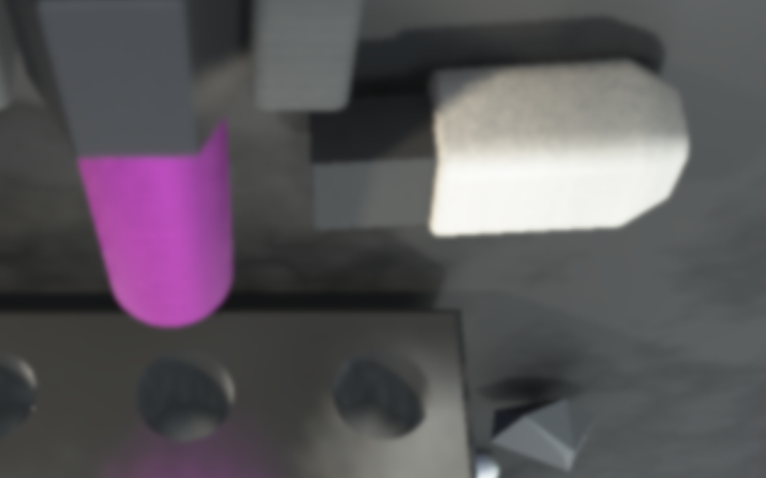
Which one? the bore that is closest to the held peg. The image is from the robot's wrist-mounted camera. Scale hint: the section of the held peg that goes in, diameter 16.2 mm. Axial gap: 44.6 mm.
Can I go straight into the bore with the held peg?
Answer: Yes. It's lined up and straight, so push it straight in.
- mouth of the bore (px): (184, 394)
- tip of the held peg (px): (171, 269)
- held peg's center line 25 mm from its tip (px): (156, 171)
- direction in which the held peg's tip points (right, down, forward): [0.03, 0.40, 0.91]
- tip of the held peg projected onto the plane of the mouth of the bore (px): (184, 394)
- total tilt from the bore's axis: 2 deg
